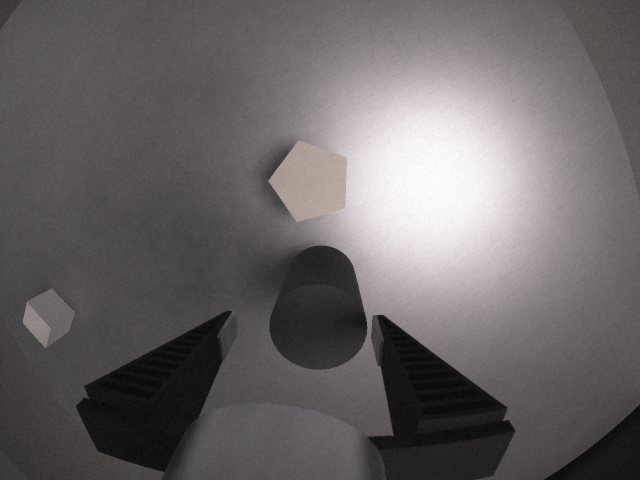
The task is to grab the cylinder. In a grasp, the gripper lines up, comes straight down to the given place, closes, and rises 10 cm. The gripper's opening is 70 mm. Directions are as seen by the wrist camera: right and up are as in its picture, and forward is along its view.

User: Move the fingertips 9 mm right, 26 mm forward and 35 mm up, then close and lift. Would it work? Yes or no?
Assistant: No

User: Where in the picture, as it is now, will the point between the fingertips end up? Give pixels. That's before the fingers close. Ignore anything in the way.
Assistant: (321, 255)

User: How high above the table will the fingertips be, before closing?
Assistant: 57 mm

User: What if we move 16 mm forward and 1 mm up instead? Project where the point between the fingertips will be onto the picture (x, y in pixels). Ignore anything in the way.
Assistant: (304, 316)

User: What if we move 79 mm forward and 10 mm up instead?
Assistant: (308, 284)

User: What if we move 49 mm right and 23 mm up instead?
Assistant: (399, 280)

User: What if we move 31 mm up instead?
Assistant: (303, 265)
